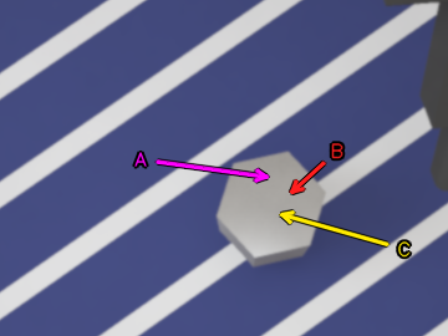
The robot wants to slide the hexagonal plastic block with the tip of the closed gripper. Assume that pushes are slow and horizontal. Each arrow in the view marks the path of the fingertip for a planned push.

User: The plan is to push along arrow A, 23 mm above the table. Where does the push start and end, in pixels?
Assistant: From (157, 161) to (266, 176)

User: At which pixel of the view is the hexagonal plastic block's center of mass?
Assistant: (269, 212)

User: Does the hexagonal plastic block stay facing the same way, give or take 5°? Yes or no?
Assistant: No
